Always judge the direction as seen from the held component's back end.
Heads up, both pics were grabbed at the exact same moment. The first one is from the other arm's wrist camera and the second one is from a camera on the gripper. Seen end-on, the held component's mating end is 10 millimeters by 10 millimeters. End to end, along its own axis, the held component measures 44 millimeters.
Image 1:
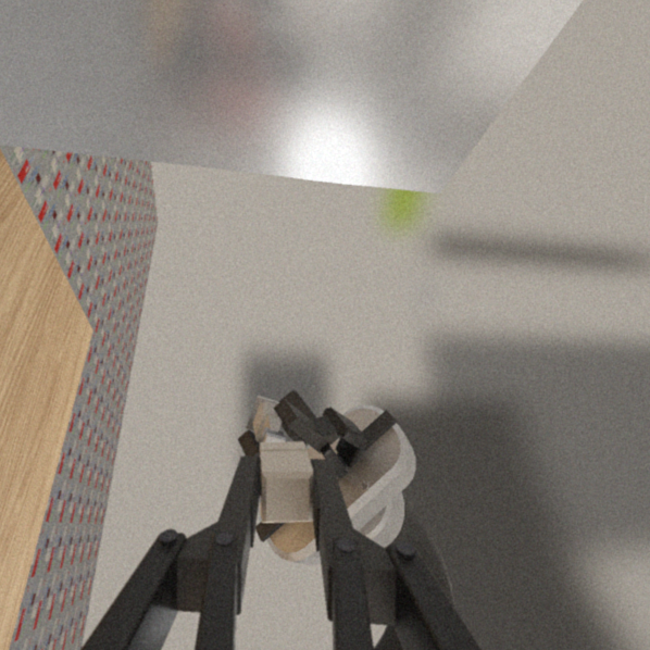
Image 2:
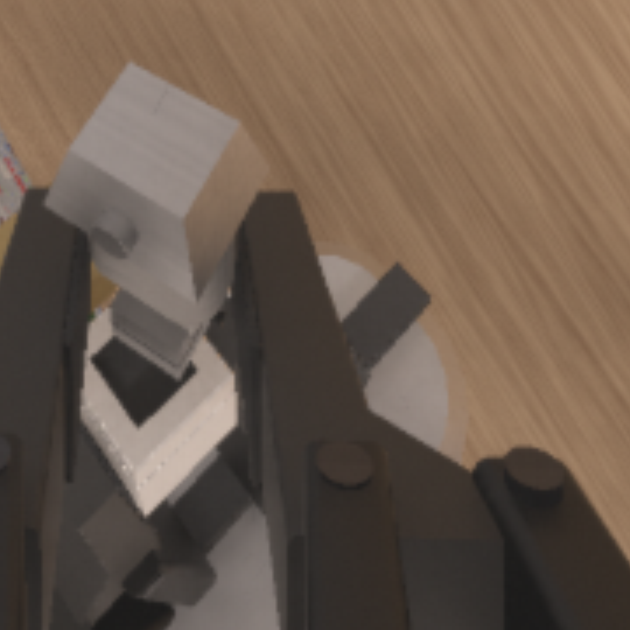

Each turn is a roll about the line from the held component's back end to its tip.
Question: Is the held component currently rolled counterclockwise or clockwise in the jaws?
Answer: Clockwise
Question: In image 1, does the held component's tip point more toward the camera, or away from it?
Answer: Toward
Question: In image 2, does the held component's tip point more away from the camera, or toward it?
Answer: Away
